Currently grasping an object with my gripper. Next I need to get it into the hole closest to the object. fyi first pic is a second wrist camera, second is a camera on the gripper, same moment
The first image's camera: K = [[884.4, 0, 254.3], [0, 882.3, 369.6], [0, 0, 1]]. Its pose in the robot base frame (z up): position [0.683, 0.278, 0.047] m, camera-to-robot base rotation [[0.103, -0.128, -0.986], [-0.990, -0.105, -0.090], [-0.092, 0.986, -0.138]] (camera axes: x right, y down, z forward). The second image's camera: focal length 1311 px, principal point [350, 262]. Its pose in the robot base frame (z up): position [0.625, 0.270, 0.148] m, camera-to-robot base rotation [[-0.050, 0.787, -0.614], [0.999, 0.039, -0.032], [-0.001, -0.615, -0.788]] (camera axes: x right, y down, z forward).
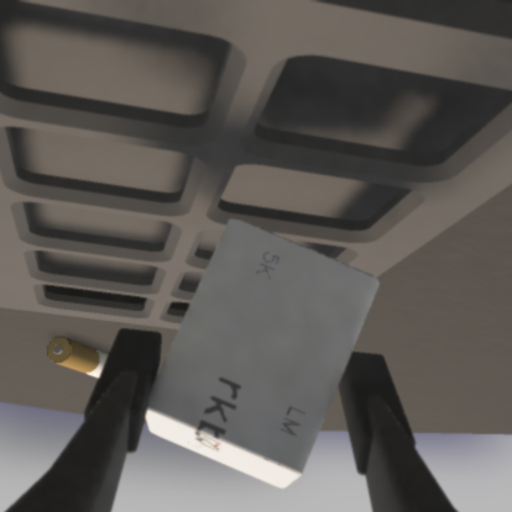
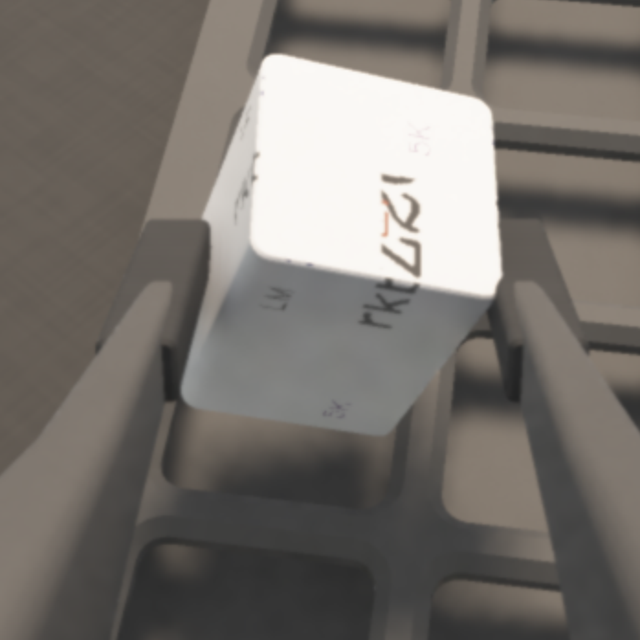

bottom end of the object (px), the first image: [296, 272]
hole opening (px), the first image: [308, 208]
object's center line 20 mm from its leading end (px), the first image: [254, 369]
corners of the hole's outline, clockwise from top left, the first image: [240, 166], [419, 194], [363, 242], [213, 220]
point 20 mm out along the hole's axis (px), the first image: [299, 315]
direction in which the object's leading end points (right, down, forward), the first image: [0.39, -0.89, 0.22]
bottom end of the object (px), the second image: [292, 328]
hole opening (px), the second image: [287, 392]
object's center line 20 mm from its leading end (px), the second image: [337, 248]
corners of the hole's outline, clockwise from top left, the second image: [200, 291], [410, 313], [385, 505], [153, 477]
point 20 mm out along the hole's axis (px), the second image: [281, 306]
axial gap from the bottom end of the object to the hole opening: 12 mm
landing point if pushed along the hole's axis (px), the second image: [295, 375]
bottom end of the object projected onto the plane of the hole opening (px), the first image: [301, 212]
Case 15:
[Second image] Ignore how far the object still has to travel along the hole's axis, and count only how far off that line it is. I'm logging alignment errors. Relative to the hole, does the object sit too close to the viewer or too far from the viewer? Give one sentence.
It sits too far from the viewer.
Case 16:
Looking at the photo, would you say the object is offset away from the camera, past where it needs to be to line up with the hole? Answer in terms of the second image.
Yes
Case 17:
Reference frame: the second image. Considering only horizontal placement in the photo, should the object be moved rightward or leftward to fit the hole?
It should be moved leftward.
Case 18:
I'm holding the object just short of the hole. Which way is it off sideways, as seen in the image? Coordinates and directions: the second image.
Right.
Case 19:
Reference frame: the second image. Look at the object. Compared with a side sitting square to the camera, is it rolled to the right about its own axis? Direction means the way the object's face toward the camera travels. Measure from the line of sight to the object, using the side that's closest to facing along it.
yes
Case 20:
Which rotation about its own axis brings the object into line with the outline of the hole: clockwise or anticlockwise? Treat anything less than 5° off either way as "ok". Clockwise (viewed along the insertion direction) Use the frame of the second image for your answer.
clockwise
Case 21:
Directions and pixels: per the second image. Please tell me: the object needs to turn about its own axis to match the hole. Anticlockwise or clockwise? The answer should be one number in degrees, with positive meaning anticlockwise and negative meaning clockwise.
-8
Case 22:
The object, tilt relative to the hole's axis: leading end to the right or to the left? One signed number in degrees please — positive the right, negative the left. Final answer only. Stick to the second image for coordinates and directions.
-17
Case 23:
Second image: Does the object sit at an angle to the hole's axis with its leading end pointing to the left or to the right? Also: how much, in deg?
17° left
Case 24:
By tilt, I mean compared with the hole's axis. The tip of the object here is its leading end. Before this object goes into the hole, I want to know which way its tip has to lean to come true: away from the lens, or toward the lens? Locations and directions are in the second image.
Toward the lens
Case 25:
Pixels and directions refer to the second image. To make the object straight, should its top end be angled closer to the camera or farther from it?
It should be angled farther from the camera.
